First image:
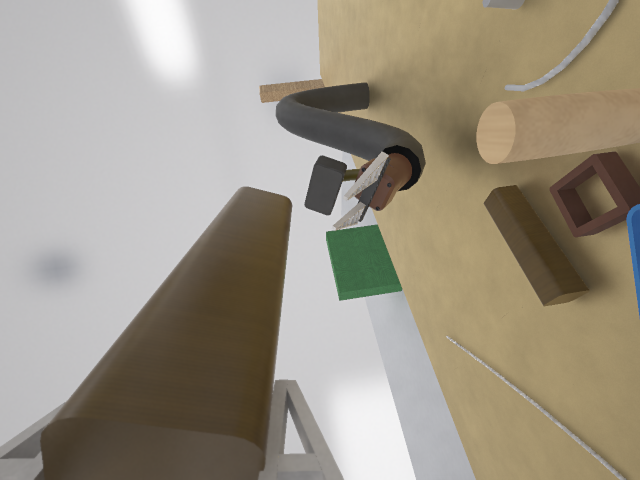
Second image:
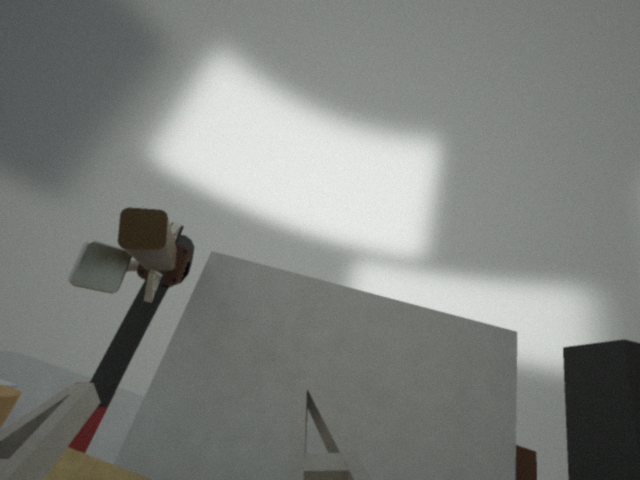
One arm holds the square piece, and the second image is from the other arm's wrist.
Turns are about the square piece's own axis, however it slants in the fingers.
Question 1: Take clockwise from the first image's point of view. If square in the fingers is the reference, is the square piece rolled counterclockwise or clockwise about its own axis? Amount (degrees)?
clockwise, 16°
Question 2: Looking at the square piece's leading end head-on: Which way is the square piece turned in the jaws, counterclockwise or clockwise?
counterclockwise
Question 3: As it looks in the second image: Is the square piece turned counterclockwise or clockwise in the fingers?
counterclockwise
